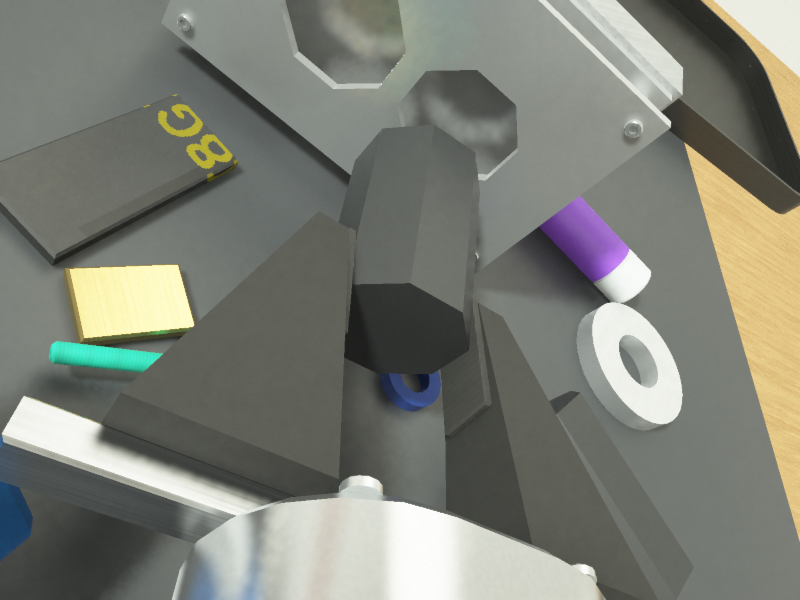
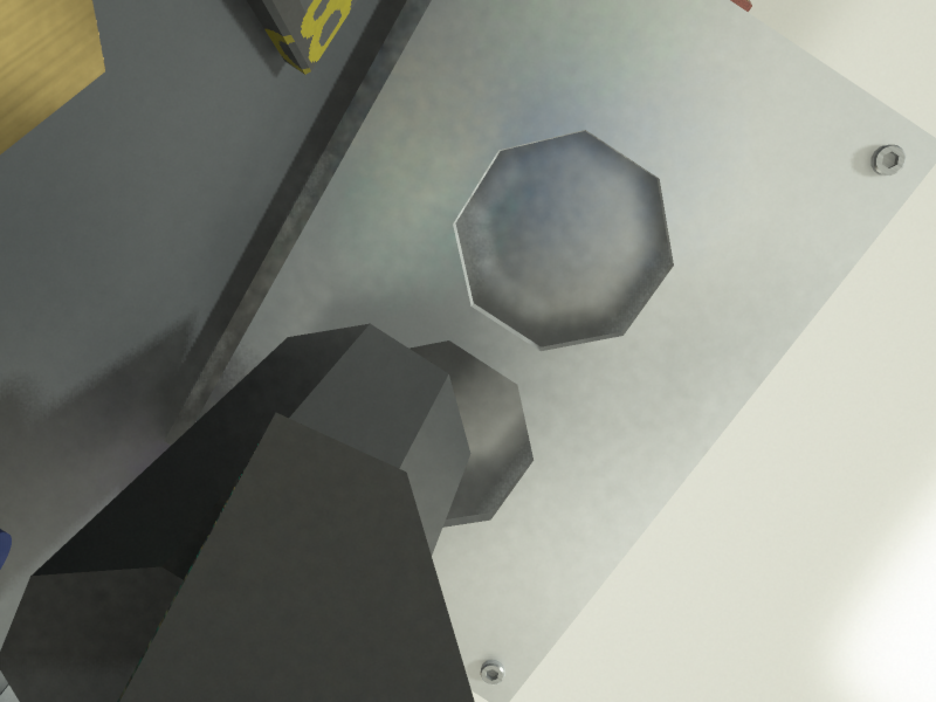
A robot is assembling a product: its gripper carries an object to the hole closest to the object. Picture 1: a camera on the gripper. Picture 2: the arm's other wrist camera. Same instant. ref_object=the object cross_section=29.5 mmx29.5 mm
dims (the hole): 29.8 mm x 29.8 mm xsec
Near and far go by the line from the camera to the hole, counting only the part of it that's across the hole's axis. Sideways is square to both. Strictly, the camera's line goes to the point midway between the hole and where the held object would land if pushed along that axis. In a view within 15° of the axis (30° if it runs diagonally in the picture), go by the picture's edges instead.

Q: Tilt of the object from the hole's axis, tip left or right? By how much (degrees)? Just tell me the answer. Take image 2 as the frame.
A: right, 5°

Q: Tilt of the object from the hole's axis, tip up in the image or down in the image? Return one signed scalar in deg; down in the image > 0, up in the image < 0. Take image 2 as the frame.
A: -11

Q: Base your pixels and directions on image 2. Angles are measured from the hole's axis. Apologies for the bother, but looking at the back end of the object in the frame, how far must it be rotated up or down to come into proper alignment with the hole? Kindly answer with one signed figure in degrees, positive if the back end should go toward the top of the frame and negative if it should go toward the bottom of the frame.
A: +11°

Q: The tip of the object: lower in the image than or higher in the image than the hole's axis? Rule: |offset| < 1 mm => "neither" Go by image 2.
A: higher
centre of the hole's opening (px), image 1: (457, 128)
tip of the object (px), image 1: (417, 176)
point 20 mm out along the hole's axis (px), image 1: (435, 171)
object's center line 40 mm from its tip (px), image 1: (397, 301)
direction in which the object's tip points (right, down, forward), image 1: [0.12, -0.77, 0.63]
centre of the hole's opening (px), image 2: (432, 439)
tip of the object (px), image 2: (360, 426)
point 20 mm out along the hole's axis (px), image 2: (406, 491)
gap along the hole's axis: 12 mm
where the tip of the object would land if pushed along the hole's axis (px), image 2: (380, 401)
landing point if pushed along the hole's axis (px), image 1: (431, 150)
